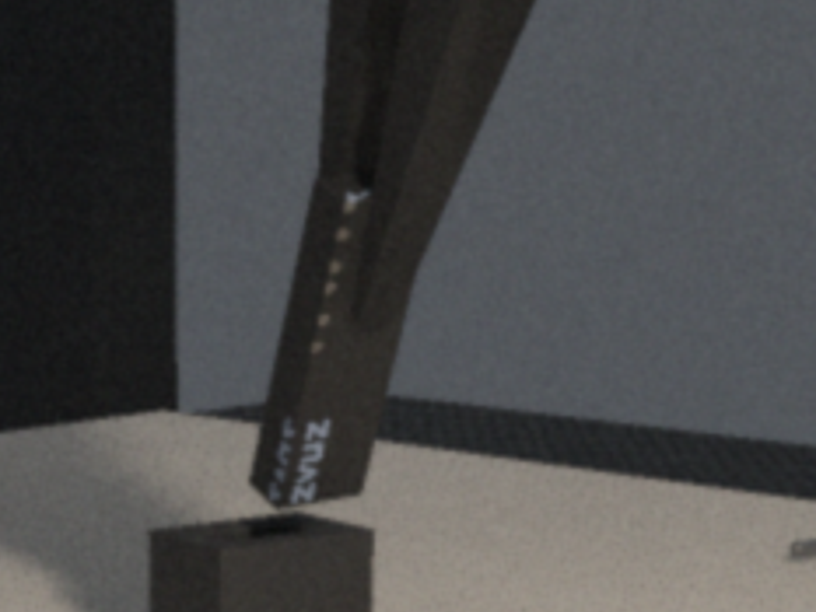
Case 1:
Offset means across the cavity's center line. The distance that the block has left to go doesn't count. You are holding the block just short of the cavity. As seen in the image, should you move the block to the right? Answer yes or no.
No
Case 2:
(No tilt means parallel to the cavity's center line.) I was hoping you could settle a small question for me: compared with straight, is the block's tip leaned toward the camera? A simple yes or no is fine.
No
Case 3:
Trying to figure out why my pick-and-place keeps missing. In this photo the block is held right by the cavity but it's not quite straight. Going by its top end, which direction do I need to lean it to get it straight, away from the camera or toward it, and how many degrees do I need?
Away from the camera, 21°
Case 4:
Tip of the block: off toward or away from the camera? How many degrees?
Away, 21°
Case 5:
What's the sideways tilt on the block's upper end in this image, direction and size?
Right, 11°
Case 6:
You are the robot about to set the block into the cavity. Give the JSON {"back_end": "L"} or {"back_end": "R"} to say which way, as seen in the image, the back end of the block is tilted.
{"back_end": "R"}
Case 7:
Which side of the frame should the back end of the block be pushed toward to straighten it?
Left
